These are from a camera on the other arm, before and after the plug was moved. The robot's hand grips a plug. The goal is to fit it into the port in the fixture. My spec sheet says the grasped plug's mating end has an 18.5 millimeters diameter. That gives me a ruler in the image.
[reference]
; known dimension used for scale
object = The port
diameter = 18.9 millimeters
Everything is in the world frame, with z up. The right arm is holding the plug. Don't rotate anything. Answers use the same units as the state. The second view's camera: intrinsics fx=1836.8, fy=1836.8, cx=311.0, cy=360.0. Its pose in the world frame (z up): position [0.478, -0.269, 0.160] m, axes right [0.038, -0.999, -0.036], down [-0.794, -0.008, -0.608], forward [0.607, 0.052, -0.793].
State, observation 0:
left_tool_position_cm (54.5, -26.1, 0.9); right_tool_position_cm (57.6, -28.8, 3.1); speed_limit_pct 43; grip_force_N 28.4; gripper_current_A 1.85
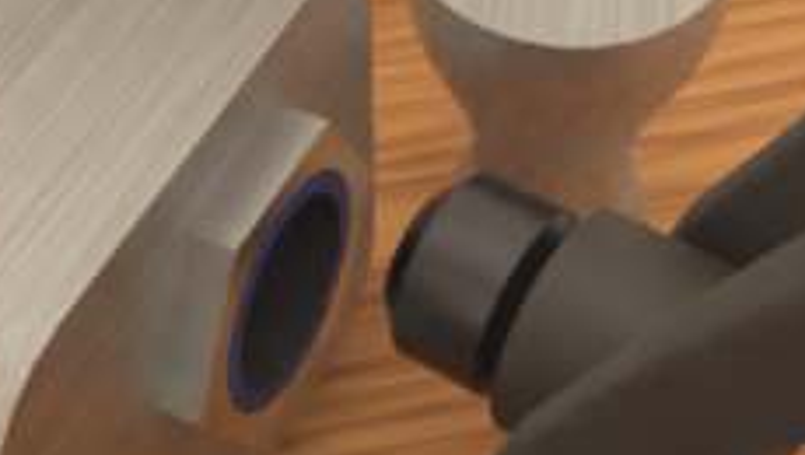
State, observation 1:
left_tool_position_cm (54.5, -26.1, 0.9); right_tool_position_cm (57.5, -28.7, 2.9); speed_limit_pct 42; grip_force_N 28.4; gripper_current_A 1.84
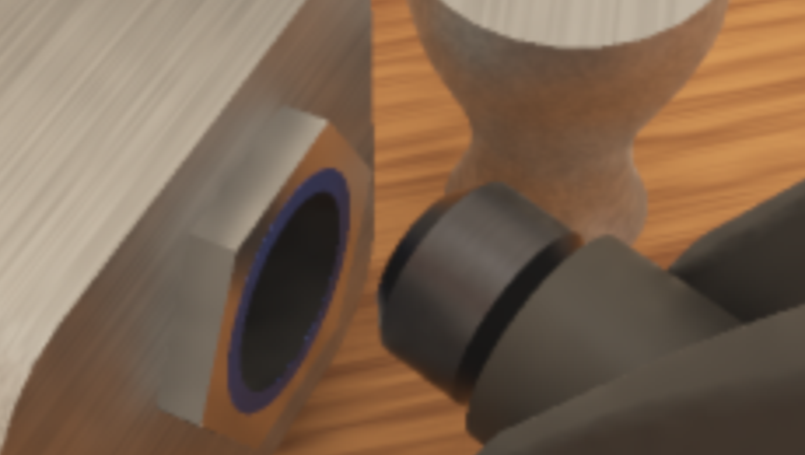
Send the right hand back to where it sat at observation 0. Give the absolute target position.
(57.6, -28.8, 3.1)
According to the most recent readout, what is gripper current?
1.84 A
